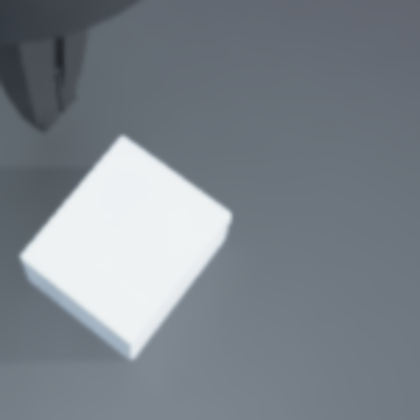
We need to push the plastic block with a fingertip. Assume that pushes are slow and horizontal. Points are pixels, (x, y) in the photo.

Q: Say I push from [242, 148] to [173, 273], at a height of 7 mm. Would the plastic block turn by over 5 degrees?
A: Yes.
